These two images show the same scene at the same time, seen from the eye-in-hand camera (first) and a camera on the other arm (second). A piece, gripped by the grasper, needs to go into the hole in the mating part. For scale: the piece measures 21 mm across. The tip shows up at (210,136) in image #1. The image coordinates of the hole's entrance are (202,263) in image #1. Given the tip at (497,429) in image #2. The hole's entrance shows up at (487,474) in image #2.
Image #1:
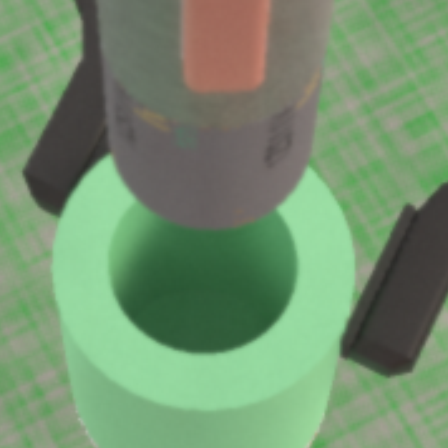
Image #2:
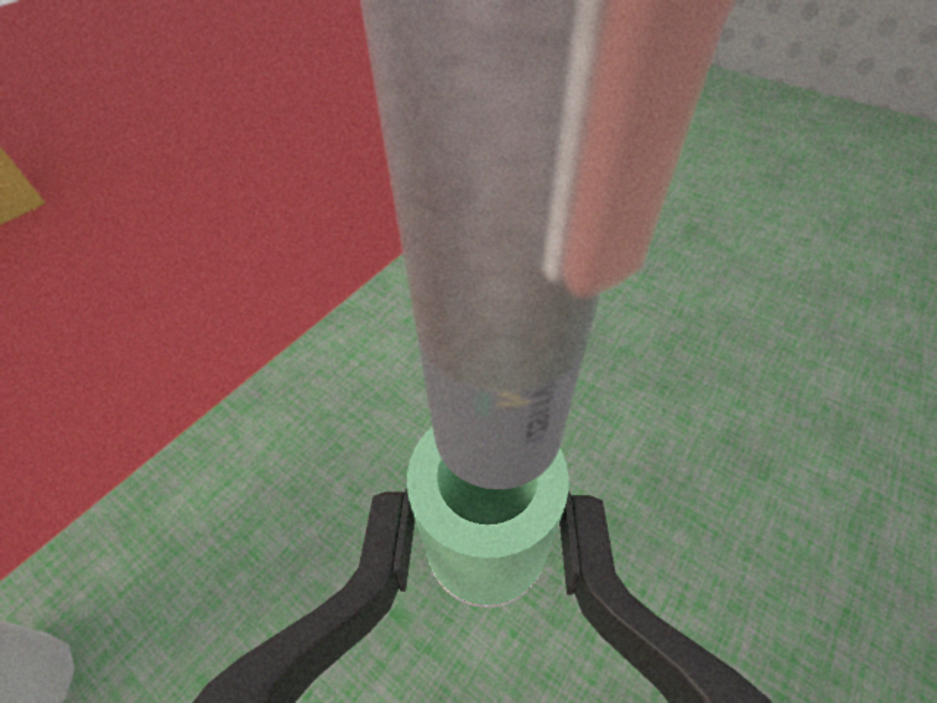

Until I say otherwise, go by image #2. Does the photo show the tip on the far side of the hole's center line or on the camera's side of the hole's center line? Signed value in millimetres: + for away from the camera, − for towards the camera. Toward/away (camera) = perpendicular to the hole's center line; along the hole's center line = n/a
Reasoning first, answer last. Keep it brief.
Image #2: tip at (497,429), hole at (487,474)
Image #1: tip at (210,136), hole at (202,263)
Let g be the gap along the axis, d the offset away from image #2's camera, and s the offset to the right in image #2
s ≈ 1.6 mm
In image #2 it looks 7.2 mm out along the axis: 0.41 g + 0.91 d - 0.02 s = 7.2
In image #1 it looks 13.2 mm out along the axis: 0.33 g - 0.85 d + 0.41 s = 13.2
Solving: g = 27.1 mm, d = -4.2 mm
Answer: -4.2
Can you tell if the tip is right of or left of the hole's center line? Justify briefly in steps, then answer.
Tip at (497,429), hole at (487,474)
Gap along the axis ≈ 27.2 mm
Pushed straight in, it lands at (494,493)
Its miss has a component of 7.7 px right
Scale that way ≈ 4.72 px/mm
Offset = 7.7 / 4.72 = 1.6 mm
Answer: right
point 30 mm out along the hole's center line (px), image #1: (205,167)
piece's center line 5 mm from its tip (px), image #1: (210,117)
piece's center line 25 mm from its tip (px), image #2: (501,331)
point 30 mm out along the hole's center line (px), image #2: (488,398)
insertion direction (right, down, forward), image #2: [0.01, 0.60, 0.80]
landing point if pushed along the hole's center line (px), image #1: (207,225)
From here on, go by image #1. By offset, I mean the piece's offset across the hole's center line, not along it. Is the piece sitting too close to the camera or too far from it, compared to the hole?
Too far
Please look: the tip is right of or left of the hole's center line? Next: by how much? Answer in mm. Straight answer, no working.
right, 0.4 mm
